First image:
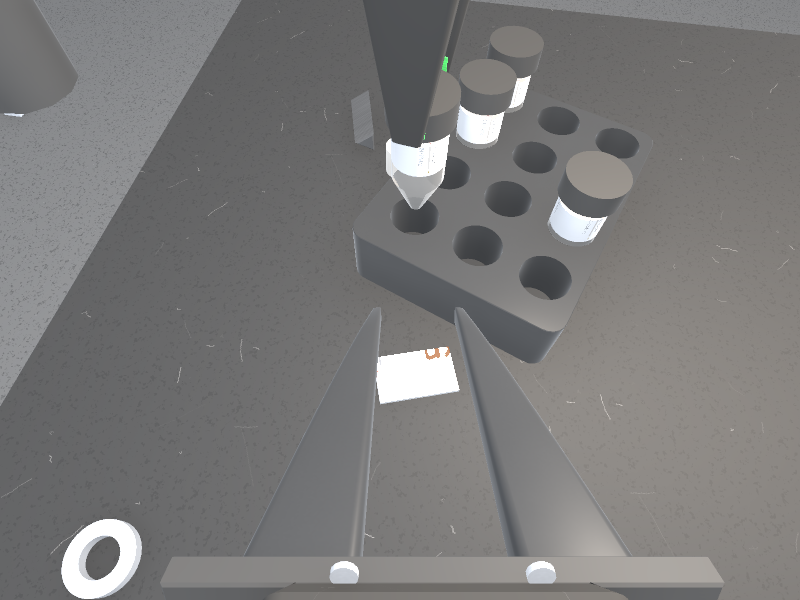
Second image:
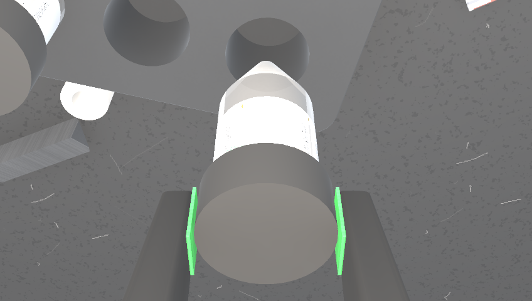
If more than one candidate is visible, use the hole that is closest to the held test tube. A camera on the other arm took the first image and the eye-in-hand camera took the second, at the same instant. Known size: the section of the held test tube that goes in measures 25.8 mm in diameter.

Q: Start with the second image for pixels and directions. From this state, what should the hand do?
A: It's lined up and straight, so push it straight in.
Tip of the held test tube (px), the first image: [415, 204]
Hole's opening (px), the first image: [414, 215]
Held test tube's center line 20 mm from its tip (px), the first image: [417, 178]
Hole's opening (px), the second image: [267, 56]
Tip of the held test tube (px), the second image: [265, 70]
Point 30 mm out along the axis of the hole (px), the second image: [265, 110]
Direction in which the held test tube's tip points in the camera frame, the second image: [0.00, -0.62, 0.79]
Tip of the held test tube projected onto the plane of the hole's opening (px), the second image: [266, 56]
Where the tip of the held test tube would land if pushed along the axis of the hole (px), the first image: [415, 215]
